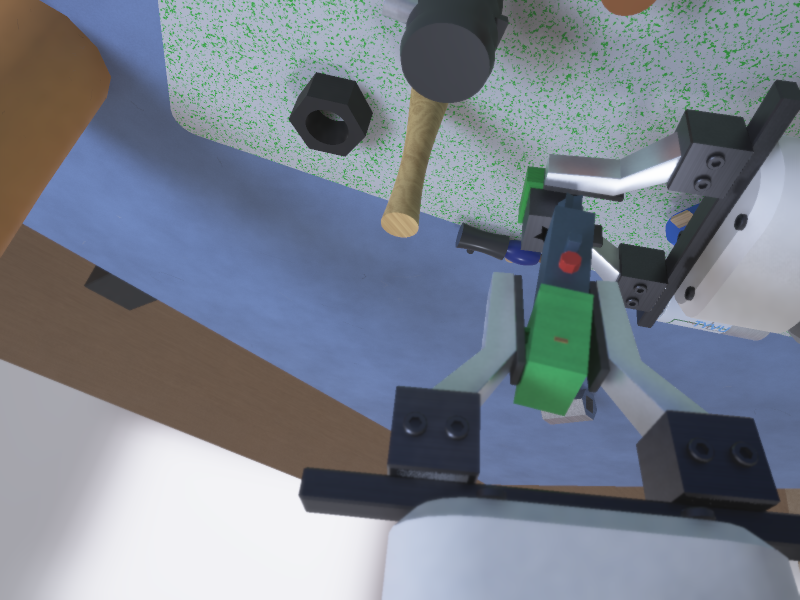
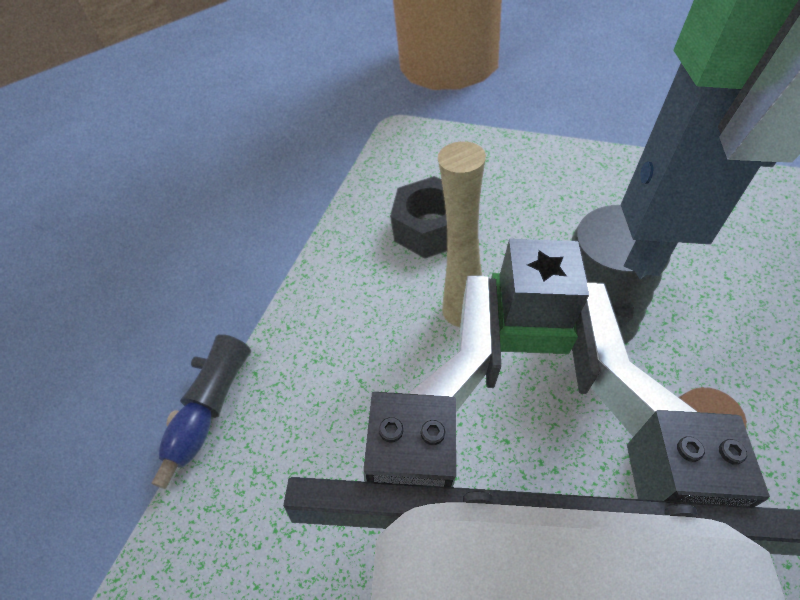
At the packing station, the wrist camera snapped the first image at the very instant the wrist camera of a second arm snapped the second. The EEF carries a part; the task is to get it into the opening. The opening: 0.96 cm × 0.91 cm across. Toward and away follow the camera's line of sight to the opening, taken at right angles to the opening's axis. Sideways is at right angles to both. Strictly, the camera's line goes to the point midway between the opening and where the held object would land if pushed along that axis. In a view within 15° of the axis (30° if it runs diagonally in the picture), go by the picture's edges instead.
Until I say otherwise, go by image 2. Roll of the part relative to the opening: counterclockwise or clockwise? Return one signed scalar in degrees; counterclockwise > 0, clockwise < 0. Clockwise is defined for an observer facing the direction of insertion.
-1
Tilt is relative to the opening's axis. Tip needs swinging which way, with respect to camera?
Away from the camera.
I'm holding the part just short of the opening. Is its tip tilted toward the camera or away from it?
Toward the camera.
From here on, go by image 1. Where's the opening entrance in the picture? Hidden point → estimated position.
(548, 235)
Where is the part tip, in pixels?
(572, 201)
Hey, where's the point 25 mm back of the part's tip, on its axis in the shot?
(564, 261)
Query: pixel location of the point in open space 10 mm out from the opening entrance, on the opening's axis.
(548, 257)
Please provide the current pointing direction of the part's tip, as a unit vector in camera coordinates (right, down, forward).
[0.27, -0.75, 0.61]
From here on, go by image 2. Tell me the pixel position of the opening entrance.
(547, 265)
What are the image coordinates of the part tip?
(641, 267)
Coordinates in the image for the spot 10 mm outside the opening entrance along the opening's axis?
(559, 235)
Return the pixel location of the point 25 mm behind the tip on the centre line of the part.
(692, 170)
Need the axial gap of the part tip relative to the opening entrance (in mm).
4.1
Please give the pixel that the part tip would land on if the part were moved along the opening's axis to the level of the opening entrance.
(634, 279)
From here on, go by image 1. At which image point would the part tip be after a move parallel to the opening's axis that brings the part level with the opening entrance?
(571, 192)
